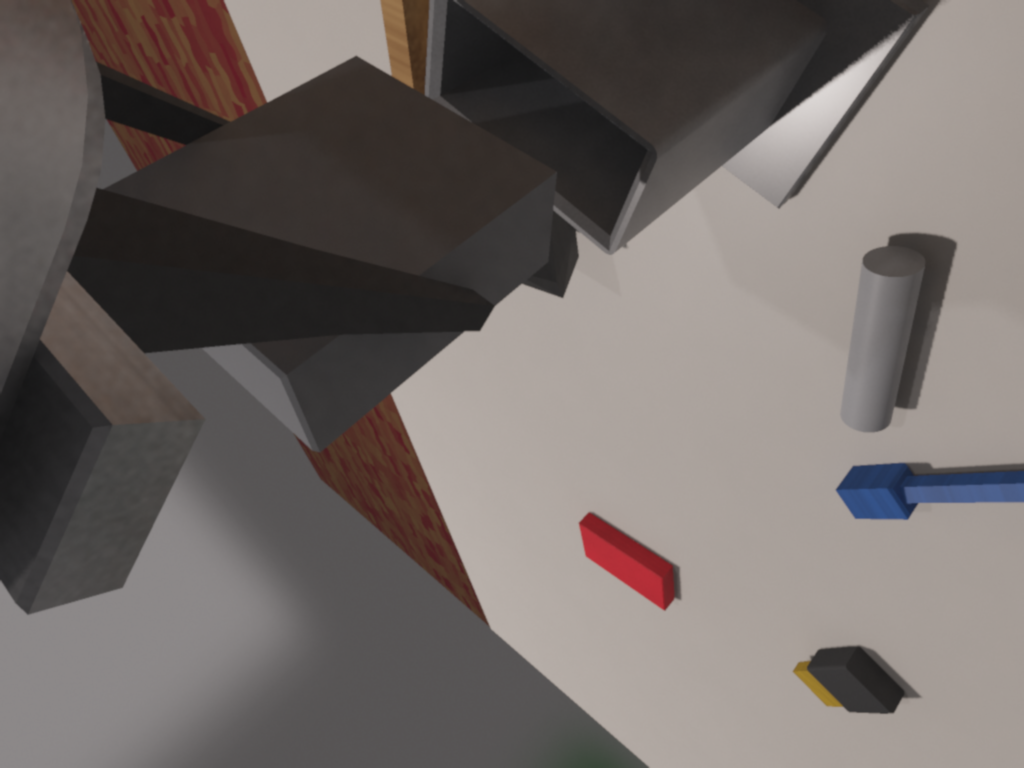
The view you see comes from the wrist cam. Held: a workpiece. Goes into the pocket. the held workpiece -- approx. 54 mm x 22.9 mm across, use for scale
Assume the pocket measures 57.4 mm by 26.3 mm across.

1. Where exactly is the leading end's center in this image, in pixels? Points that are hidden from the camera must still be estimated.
(454, 156)
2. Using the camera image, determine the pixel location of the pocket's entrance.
(525, 123)
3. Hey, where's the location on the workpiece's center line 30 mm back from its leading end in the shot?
(343, 230)
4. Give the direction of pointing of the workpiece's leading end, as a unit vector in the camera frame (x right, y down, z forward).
[0.66, -0.61, 0.44]
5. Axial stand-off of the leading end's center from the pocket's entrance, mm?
21.1 mm
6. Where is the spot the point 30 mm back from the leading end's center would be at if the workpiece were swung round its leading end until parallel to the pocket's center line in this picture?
(340, 226)
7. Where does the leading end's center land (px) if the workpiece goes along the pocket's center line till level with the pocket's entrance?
(523, 114)
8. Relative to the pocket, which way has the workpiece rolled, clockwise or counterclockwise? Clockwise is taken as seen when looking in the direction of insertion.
Counterclockwise
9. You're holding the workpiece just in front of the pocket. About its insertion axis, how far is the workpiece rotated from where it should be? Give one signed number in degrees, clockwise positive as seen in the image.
-10°
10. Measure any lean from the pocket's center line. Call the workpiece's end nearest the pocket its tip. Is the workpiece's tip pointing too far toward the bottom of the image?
No
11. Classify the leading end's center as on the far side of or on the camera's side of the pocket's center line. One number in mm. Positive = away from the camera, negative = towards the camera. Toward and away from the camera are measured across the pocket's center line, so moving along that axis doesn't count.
-0.7
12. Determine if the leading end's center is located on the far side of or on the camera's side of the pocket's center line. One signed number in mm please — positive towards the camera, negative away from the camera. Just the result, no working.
0.7
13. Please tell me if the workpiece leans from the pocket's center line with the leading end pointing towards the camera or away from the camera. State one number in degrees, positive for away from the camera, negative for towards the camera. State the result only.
1
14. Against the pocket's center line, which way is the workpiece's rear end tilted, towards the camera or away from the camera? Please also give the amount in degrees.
Towards, 1°
